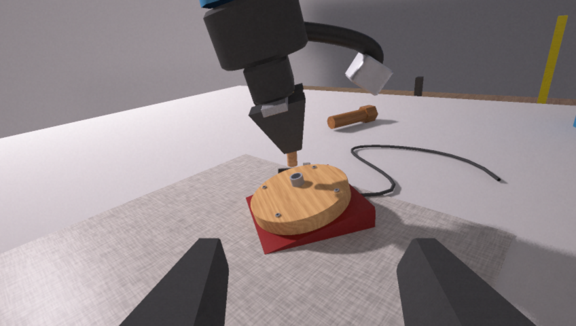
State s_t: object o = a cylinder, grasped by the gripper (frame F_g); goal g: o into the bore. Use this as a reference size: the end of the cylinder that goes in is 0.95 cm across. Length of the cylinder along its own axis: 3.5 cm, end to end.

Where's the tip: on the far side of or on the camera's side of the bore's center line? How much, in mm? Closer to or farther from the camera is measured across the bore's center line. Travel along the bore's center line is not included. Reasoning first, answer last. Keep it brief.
Tip at [292, 164], bore at [295, 175]
Gap along the axis ≈ 11.8 mm
Pushed straight in, it lands at [295, 175]
Its miss has a component of 0.3 px away from the camera
Scale that way ≈ 0.5 px/mm
Offset = 0.3 / 0.5 = 0.6 mm
Answer: far side, 0.6 mm
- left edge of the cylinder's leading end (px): [287, 165]
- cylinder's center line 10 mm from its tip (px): [291, 154]
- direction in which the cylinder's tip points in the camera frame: [0.06, 0.92, 0.39]
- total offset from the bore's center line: 0.7 mm
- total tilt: 13 degrees
